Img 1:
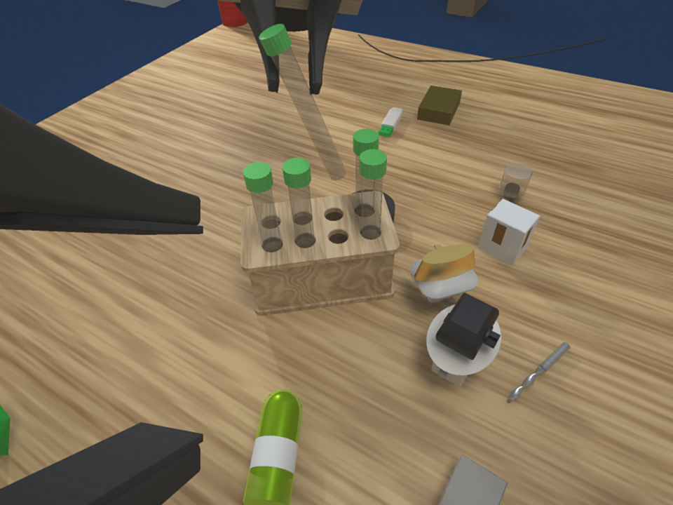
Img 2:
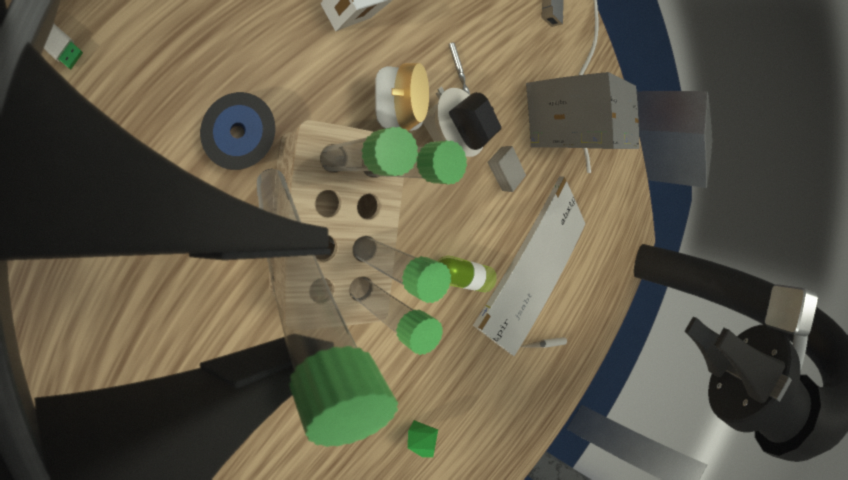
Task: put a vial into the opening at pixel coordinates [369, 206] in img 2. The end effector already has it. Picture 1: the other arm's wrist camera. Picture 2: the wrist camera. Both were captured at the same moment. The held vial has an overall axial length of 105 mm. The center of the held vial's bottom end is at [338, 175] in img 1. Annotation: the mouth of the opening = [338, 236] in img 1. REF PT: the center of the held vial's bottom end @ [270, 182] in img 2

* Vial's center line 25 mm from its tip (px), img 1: [325, 147]
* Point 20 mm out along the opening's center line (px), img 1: [337, 213]
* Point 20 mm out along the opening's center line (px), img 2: [388, 211]
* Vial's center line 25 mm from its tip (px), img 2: [276, 206]
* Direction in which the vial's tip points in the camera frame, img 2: [-0.49, -0.49, 0.72]
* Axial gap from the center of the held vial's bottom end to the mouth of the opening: 9 mm
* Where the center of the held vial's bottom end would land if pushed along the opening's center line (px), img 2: [268, 181]
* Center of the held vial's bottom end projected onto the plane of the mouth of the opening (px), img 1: [338, 185]

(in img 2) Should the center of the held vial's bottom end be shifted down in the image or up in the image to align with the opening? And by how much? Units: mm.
2 mm down

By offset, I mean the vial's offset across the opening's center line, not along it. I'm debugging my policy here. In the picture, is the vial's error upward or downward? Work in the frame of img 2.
Upward

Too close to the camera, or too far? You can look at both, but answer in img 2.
Too close.

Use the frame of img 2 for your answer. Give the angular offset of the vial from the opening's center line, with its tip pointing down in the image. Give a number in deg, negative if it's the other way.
-18

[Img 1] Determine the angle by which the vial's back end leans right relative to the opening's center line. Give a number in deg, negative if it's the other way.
-18

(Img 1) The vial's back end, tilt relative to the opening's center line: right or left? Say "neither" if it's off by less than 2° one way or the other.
Left
